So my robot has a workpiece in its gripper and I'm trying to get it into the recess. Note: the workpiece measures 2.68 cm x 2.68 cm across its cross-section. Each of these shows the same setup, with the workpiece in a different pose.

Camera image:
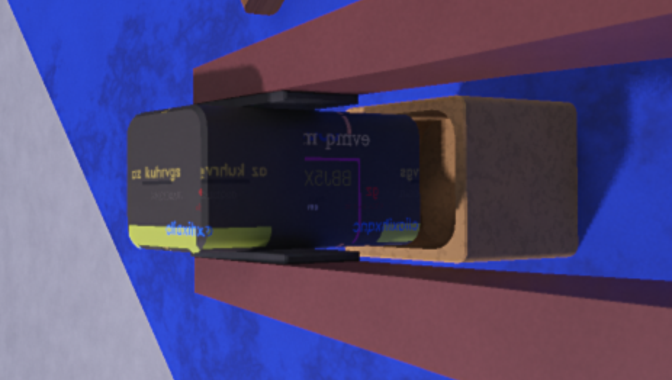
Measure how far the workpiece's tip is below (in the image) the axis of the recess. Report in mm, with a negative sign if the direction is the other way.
0.0
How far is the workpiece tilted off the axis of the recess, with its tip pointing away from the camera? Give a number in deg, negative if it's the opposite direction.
0
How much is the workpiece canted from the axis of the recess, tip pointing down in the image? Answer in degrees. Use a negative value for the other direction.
0
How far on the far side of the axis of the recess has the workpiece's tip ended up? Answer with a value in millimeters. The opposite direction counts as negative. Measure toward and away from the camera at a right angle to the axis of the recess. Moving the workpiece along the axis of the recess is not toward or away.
0.0
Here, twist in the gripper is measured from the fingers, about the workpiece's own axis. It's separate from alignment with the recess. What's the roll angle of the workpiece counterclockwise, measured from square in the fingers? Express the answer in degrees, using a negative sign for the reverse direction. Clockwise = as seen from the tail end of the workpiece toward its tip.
0
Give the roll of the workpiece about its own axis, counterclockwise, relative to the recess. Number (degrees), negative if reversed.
0
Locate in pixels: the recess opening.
(399, 180)

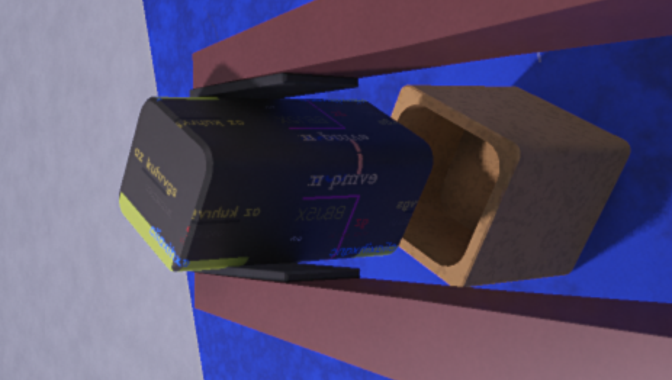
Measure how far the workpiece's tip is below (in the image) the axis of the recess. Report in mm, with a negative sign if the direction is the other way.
-2.3
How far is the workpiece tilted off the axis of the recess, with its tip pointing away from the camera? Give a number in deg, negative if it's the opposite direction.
-1
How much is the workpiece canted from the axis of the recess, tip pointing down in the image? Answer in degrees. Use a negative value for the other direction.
1
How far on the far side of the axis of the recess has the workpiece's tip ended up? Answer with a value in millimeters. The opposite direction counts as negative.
1.2
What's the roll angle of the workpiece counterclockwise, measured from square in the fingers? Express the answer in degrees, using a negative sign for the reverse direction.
-31
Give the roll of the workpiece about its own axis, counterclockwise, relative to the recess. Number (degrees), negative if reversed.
-2
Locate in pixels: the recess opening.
(430, 184)

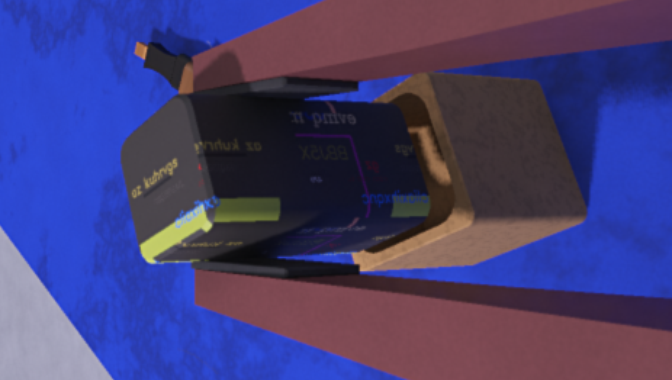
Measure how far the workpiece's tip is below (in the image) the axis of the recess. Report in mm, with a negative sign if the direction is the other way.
1.0
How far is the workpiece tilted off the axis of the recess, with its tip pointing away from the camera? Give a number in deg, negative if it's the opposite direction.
0
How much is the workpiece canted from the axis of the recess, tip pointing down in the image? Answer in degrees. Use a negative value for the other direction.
0
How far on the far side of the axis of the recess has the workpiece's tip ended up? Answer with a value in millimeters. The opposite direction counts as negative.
0.0
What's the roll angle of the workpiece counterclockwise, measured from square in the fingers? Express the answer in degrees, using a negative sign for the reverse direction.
21
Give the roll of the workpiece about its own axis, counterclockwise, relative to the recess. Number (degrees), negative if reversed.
0
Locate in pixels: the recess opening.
(388, 174)

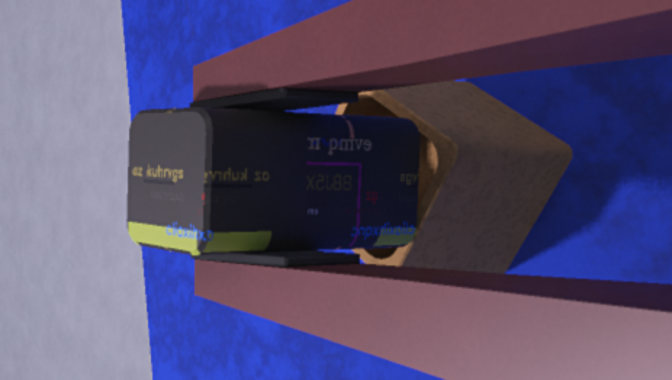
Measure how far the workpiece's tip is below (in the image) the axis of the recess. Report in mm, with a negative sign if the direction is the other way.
1.1
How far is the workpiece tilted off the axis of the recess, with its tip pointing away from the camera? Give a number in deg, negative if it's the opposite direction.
1
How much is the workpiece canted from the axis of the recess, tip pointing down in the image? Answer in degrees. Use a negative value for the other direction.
0
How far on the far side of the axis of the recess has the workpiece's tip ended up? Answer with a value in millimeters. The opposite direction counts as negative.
-2.0
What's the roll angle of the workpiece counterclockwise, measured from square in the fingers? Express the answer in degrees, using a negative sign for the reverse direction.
-4
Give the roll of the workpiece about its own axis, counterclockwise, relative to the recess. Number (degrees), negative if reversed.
30
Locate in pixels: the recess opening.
(370, 175)

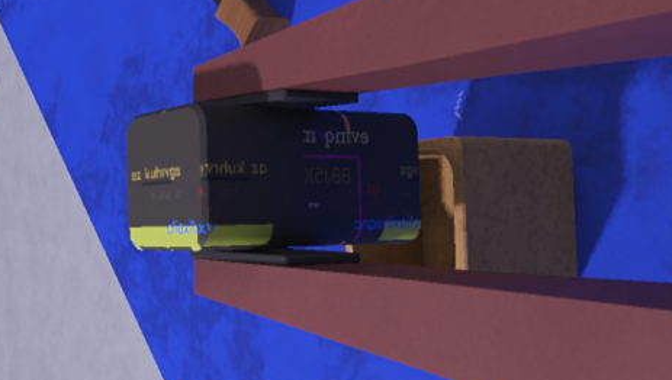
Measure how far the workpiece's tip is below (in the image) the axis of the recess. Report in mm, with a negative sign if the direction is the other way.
-8.6
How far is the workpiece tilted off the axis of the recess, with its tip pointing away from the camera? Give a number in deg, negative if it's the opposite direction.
0
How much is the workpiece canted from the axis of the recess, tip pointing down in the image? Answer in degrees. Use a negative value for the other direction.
0
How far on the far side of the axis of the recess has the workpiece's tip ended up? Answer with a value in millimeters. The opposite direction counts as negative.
-2.6
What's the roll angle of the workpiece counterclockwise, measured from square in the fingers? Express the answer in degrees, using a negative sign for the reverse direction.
2
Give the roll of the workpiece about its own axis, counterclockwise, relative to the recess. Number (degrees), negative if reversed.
0
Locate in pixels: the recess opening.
(399, 219)

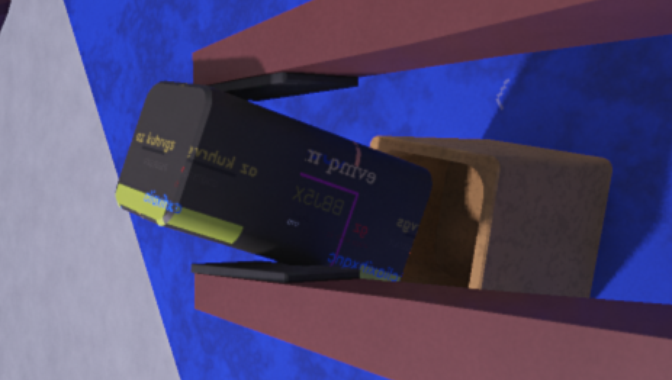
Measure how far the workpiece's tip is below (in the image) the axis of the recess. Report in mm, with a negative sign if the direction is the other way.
-0.7
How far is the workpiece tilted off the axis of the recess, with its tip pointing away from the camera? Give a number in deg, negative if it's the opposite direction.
-4
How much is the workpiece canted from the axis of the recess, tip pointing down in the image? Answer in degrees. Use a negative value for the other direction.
16
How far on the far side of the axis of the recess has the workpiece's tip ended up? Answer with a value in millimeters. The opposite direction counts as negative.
3.1
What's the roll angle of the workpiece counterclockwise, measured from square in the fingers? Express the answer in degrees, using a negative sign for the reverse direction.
-10
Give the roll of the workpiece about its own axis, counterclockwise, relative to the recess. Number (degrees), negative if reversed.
1
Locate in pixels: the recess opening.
(418, 224)

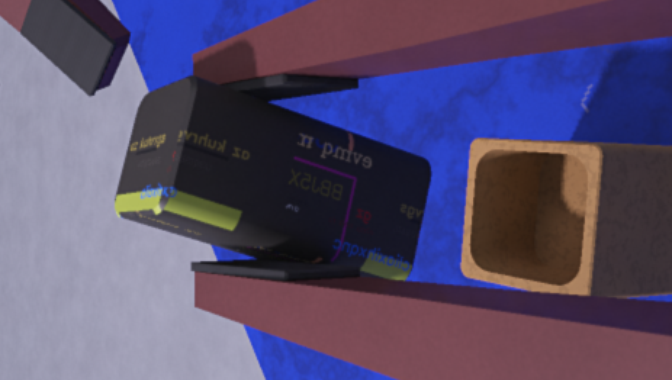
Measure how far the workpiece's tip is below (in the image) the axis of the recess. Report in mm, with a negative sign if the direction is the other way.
1.3
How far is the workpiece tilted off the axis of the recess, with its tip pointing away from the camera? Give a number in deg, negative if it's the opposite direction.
-8
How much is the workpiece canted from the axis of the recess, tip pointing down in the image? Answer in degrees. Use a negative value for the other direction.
17
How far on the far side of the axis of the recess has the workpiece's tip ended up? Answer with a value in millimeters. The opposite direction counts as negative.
-1.6
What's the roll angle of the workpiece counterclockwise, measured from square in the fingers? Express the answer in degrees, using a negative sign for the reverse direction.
3
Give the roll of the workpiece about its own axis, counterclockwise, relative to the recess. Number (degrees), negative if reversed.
7
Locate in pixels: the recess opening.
(525, 215)
